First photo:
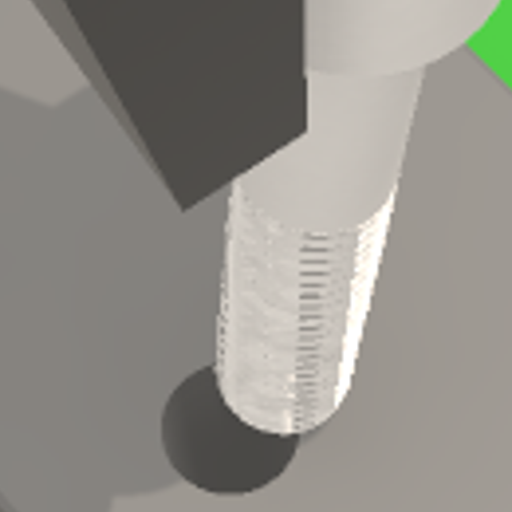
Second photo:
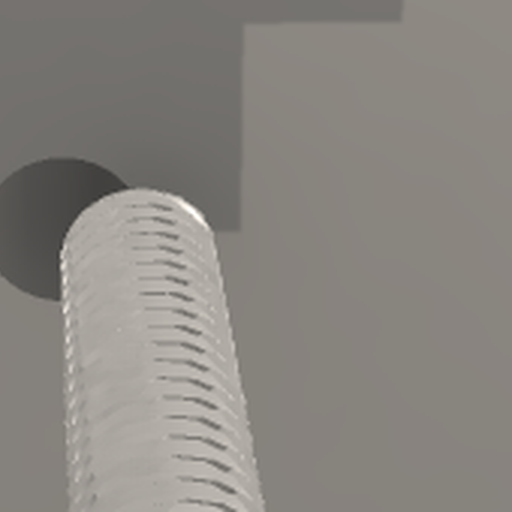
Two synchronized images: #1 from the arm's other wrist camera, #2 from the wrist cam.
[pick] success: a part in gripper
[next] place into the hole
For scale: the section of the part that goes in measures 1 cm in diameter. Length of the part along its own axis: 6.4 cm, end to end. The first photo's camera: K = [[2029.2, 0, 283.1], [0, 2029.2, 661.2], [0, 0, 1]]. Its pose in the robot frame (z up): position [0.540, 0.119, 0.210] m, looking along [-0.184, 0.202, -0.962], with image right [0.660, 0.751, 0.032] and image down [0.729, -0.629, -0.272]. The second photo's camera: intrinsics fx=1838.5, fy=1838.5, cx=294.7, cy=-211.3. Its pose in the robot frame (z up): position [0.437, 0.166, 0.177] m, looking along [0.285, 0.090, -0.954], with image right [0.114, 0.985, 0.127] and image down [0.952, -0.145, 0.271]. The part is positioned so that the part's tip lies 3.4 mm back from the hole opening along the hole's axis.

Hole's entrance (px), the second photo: (63, 230)
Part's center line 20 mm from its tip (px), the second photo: (160, 457)

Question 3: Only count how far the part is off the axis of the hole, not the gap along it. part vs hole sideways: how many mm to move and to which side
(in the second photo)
4.9 mm, left

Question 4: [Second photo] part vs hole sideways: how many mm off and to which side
4.9 mm, right
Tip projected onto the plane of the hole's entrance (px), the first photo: (283, 390)
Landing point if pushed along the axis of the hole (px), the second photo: (139, 226)
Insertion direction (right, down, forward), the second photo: [-0.06, -0.28, 0.96]
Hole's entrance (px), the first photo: (230, 428)

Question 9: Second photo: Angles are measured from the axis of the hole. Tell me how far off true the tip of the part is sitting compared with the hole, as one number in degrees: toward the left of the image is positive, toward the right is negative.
5°

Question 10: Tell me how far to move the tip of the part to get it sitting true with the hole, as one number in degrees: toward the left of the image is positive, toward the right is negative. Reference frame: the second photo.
-5°
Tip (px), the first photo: (282, 374)
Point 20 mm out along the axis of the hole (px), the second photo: (39, 417)

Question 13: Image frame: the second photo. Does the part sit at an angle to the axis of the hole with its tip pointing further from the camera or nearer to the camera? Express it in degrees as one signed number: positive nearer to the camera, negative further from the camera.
1
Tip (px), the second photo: (137, 253)
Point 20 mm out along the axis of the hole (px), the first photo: (215, 324)

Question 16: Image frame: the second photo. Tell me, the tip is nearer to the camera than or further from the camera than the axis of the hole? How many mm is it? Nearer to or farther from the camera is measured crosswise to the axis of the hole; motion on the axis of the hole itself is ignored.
Nearer, 0.7 mm

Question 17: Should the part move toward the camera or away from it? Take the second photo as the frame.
away

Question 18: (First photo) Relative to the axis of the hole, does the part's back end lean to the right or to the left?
Right

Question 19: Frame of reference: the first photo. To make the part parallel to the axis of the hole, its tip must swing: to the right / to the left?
Right

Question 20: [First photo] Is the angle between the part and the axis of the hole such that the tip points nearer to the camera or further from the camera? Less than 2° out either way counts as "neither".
neither

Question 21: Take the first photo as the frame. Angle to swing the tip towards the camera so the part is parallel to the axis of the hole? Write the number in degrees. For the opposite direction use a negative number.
-1
